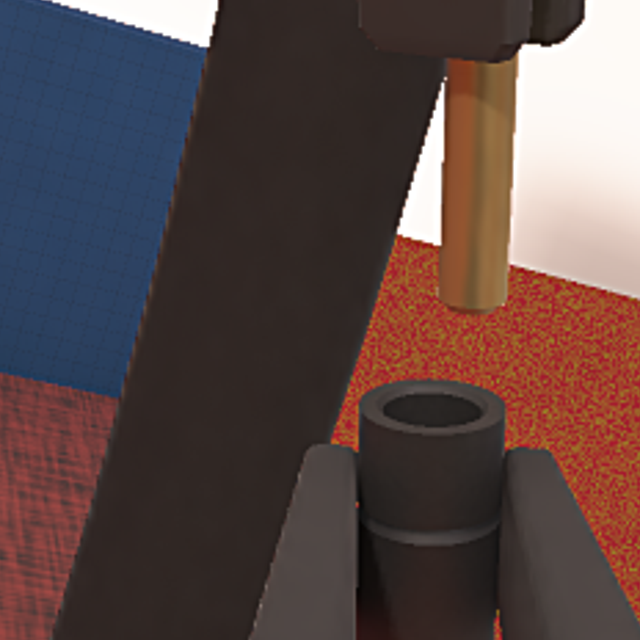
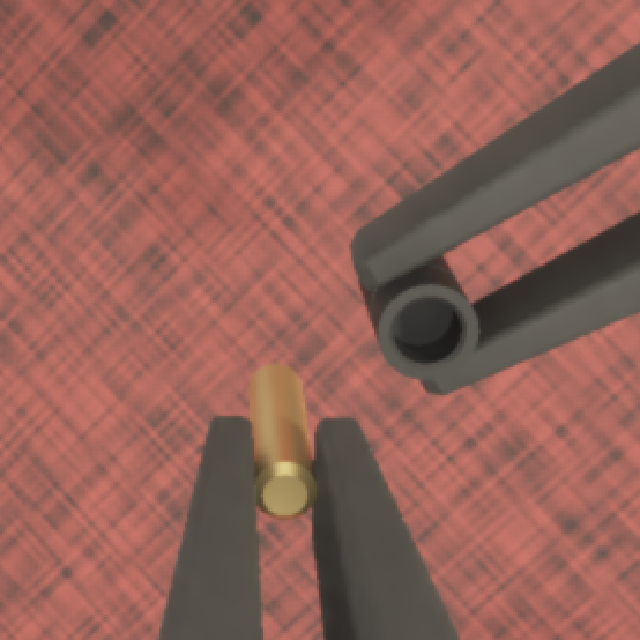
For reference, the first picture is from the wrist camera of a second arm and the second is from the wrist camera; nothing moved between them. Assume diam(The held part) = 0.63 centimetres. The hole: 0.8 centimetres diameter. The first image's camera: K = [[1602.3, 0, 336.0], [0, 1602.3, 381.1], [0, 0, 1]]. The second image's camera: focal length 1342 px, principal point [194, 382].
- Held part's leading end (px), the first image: [471, 307]
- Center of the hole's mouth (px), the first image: [432, 405]
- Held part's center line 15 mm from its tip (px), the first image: [478, 145]
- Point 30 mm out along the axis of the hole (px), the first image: [444, 29]
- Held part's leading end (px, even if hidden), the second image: [275, 385]
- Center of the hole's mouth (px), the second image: [428, 333]
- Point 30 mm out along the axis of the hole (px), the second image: [471, 430]
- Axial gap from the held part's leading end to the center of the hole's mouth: 2 mm
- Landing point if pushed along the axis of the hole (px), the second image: [274, 379]
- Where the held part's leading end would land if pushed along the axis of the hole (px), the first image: [470, 329]
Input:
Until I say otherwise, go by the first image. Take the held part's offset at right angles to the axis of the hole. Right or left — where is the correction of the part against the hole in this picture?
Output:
Left
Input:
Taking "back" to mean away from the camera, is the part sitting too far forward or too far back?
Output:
too far back
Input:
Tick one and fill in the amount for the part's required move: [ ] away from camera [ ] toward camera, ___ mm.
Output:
Toward camera, 19 mm
